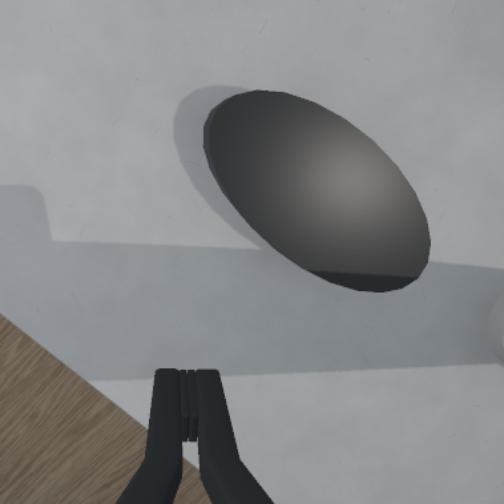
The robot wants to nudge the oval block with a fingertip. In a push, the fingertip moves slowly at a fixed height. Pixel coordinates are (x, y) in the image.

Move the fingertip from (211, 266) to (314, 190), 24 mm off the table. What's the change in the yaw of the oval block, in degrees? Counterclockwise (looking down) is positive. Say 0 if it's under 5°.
0
